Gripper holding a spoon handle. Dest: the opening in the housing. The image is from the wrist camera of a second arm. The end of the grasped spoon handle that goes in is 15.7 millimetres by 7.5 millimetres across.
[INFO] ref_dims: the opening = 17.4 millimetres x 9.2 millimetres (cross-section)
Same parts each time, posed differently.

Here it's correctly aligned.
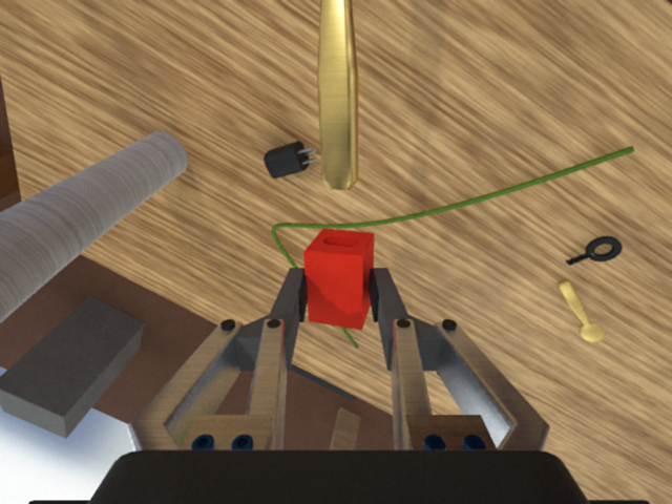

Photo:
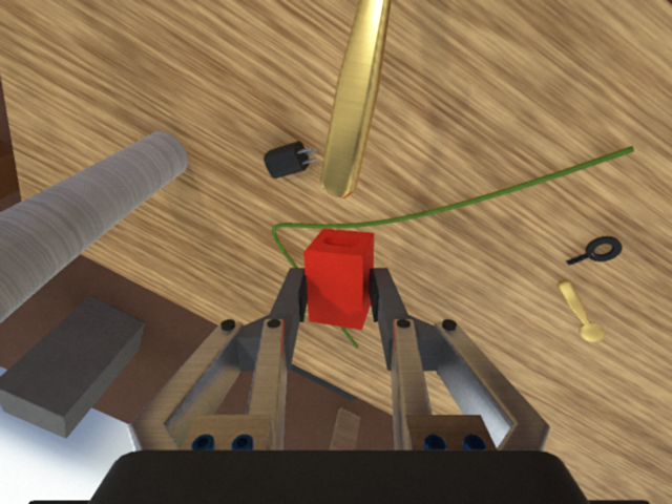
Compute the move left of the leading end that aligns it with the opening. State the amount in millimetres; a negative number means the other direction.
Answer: -2

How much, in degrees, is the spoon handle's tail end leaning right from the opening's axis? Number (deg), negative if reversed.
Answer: 13

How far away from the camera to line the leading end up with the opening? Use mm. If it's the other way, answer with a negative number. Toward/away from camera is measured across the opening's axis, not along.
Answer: 4
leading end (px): (335, 194)

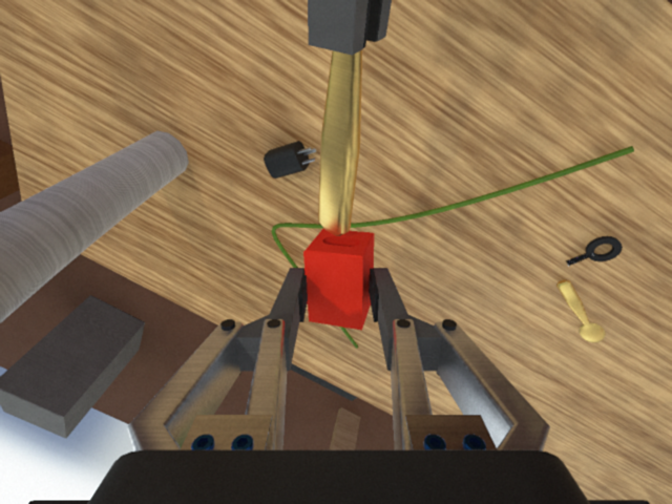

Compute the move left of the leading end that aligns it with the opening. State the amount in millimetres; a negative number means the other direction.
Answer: -3

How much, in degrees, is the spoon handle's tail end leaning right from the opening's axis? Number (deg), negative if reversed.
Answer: 5

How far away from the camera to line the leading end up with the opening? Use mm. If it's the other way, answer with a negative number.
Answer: 3

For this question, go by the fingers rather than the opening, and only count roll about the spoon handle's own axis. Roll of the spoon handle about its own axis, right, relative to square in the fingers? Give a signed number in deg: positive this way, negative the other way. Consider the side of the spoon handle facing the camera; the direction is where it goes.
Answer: -12
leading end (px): (333, 230)

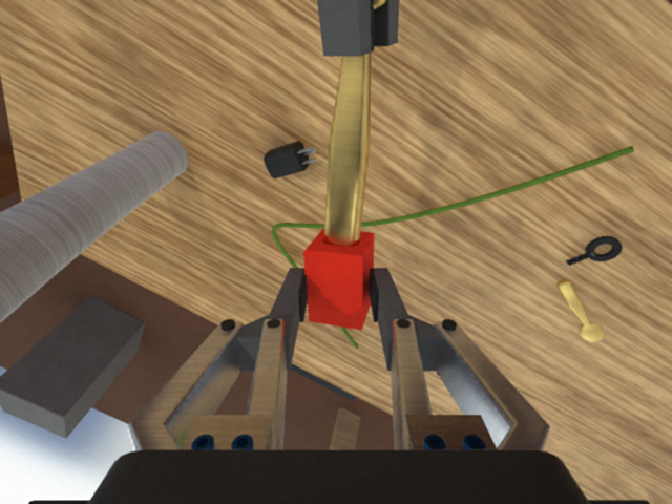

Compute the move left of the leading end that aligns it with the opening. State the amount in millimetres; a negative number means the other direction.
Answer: 0

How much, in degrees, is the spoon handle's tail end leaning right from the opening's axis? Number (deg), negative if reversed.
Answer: 5

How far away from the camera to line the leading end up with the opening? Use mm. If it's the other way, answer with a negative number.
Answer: 5

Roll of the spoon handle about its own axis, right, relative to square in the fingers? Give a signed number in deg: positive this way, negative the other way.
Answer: 16
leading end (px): (341, 242)
